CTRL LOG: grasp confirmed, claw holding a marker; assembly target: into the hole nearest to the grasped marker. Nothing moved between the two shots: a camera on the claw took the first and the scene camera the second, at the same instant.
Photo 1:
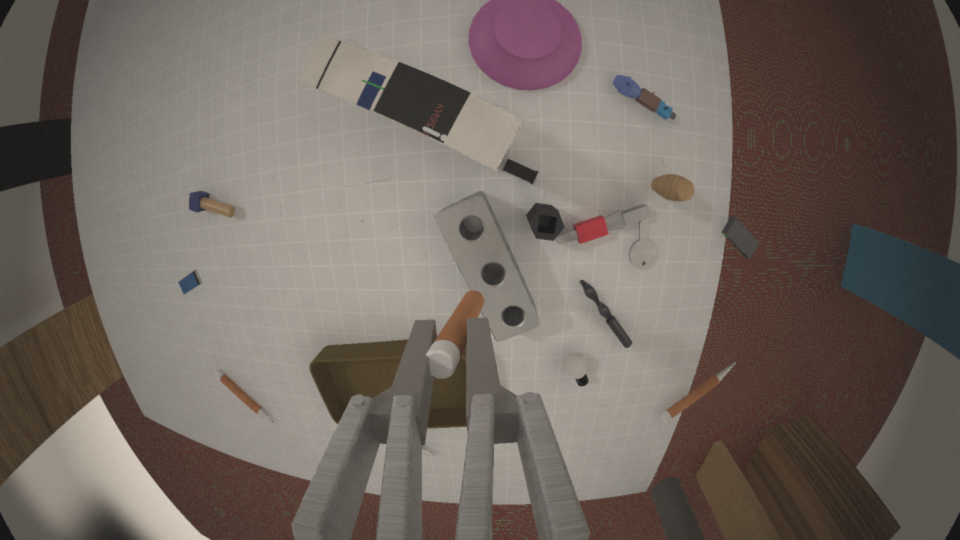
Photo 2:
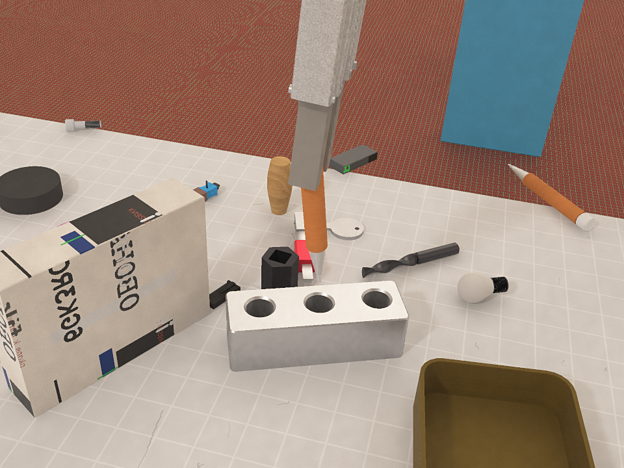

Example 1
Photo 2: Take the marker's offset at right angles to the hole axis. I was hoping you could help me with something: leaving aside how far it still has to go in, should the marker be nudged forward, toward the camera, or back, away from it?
back
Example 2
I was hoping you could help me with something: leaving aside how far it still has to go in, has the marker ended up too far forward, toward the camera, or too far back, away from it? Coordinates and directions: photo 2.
forward
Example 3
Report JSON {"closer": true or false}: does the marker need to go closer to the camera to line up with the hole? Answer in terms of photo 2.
{"closer": false}
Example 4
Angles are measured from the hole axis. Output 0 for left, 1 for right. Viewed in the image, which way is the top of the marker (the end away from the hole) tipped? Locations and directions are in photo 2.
0
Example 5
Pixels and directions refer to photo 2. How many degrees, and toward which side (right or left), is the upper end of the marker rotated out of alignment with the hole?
6° to the left
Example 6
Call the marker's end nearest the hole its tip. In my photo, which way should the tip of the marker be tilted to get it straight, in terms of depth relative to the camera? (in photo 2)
Toward the camera
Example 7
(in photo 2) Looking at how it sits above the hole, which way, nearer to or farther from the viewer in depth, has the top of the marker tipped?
Toward the viewer
